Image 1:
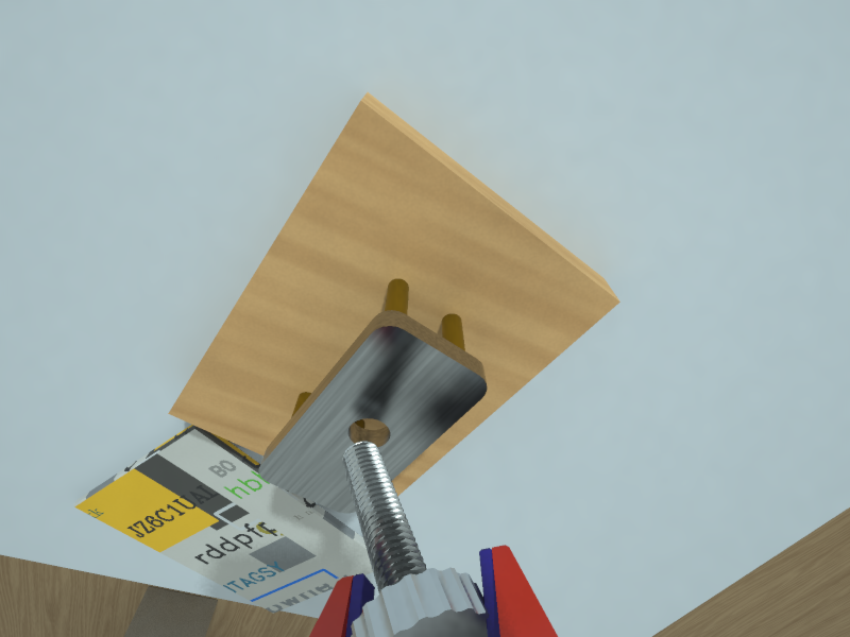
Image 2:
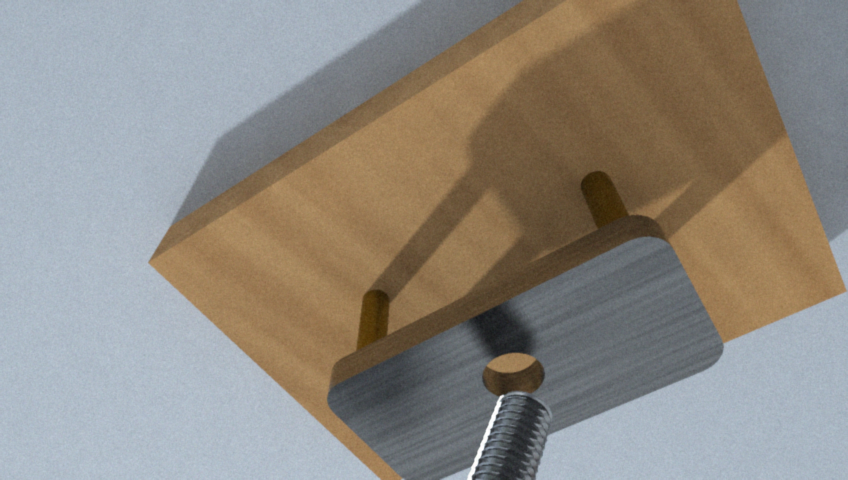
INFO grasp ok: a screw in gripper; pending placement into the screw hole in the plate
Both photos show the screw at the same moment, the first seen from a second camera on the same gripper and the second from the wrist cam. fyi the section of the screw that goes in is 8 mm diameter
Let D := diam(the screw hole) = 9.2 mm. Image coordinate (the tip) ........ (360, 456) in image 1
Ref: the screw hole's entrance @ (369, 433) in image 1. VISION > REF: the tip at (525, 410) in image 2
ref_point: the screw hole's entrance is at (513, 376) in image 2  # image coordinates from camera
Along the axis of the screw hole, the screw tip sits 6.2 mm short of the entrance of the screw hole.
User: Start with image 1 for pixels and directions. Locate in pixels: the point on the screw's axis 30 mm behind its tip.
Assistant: (404, 584)
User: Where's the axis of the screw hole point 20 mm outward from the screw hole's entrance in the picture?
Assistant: (358, 517)
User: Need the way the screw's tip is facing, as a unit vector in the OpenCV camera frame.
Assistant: [-0.34, -0.39, 0.86]
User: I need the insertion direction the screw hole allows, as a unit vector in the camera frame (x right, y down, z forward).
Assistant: [0.00, -0.55, 0.84]
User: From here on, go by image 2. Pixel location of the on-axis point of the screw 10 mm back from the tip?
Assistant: (505, 467)
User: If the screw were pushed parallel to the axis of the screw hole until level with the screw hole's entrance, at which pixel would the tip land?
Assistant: (519, 378)
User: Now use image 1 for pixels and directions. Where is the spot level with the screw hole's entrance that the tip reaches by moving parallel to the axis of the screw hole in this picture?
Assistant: (364, 433)
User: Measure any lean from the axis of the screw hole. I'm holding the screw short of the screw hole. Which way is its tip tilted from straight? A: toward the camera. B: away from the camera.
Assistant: B
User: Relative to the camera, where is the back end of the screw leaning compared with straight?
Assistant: Toward the camera
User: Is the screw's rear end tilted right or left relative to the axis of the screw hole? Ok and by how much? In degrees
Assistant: right, 18.1°
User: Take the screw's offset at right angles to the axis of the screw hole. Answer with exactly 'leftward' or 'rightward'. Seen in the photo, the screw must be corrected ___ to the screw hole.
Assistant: rightward
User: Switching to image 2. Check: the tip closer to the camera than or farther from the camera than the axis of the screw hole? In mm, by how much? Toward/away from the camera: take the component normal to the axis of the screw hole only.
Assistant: farther, 0.7 mm
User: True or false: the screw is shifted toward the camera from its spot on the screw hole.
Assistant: False
